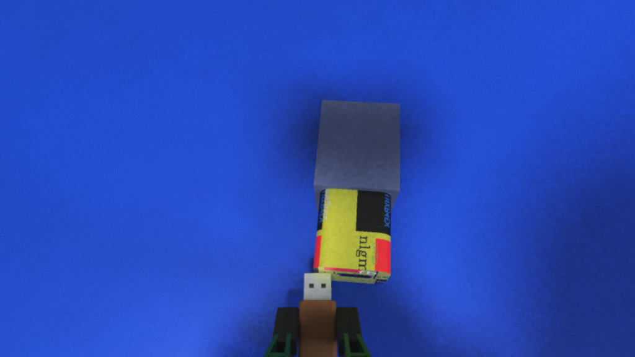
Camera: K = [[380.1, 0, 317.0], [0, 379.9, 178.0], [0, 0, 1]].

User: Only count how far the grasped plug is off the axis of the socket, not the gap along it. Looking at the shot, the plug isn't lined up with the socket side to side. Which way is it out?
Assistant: Left

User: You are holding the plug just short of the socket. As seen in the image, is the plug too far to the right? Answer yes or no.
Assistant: No

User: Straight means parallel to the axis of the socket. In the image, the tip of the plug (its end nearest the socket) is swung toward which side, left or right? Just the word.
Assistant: left

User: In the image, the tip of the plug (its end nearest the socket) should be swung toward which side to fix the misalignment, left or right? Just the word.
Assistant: right

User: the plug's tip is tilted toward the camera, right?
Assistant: no
